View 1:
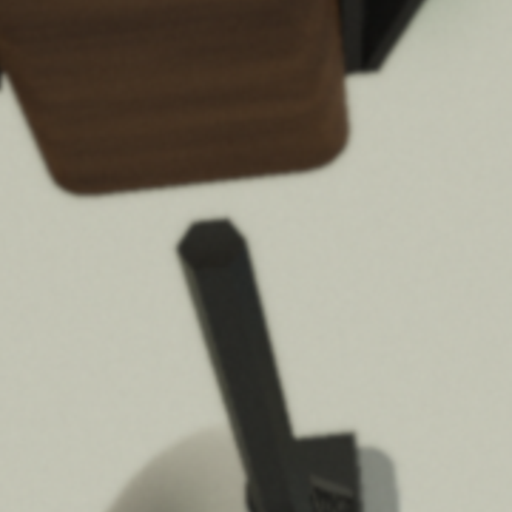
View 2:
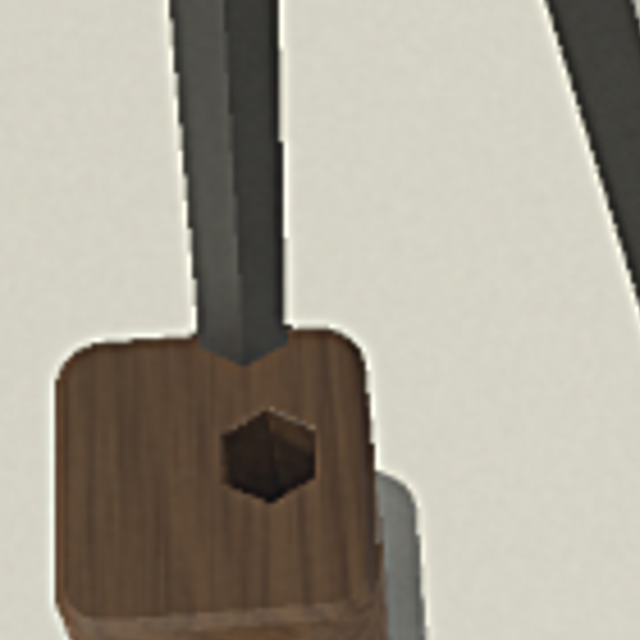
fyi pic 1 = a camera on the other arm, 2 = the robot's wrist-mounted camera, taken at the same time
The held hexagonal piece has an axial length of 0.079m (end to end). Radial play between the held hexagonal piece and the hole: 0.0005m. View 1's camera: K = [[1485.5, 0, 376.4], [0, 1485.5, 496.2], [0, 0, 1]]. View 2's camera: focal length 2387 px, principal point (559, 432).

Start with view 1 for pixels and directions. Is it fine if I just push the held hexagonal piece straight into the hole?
No. Tilt the held hexagonal piece's tail end 4° farther from the camera, pivoting on its tip. Move the held hexagonal piece 1.2 mm right and 0.6 mm closer to the camera. Then guide it straight in.
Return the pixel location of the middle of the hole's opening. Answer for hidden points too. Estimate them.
(187, 118)
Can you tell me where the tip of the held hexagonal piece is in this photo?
(210, 243)
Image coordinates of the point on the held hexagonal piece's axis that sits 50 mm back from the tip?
(279, 490)
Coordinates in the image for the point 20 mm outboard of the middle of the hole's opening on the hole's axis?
(225, 250)
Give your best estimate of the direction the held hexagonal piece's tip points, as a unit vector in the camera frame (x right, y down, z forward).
[-0.08, -0.49, -0.87]
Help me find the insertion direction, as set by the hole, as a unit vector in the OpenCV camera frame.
[-0.08, -0.44, -0.90]
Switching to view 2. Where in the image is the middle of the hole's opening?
(268, 455)
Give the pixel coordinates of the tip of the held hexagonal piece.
(242, 323)
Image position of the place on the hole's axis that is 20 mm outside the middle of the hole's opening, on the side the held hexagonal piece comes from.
(246, 331)
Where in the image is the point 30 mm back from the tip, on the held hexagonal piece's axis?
(228, 81)
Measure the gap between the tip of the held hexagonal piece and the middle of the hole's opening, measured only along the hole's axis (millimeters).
19.0 mm
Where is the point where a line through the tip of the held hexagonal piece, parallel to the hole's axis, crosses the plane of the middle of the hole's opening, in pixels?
(263, 441)
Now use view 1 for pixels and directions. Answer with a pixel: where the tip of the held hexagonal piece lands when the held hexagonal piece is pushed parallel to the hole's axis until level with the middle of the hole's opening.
(172, 117)
